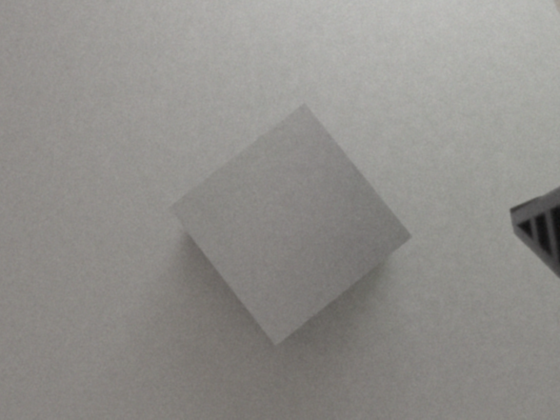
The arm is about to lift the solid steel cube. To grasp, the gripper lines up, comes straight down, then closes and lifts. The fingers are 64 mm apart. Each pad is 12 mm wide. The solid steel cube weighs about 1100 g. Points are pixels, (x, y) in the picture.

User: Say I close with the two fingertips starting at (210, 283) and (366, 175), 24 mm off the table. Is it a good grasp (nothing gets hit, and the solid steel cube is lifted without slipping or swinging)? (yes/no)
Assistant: yes
